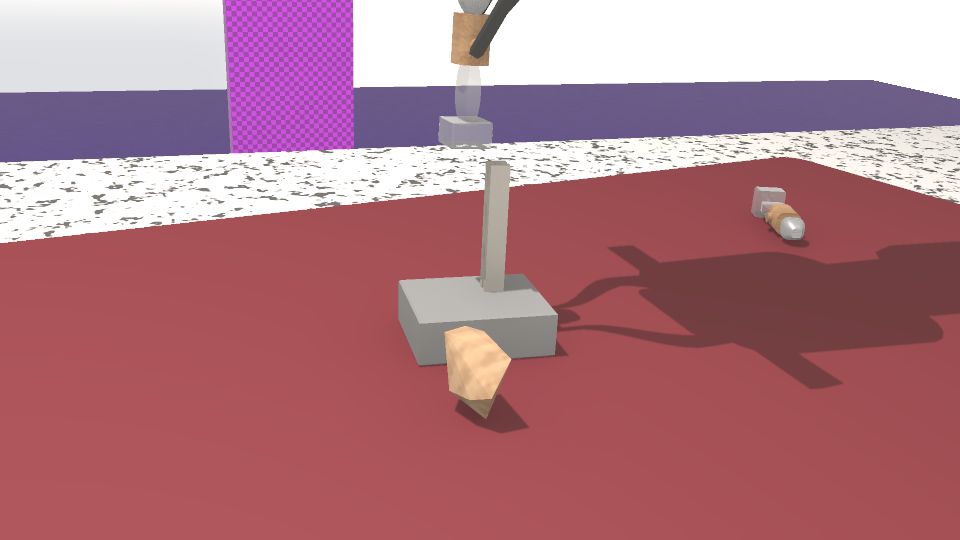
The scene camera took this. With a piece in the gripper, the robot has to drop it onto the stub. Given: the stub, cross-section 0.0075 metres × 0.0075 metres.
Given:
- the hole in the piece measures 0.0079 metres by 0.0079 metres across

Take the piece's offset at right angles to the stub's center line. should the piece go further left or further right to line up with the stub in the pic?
further right
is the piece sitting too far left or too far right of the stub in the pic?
too far left
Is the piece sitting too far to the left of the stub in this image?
Yes
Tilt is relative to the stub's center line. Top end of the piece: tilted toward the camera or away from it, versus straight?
Away
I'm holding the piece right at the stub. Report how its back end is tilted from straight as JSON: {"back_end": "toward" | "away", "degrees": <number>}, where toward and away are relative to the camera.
{"back_end": "away", "degrees": 3}
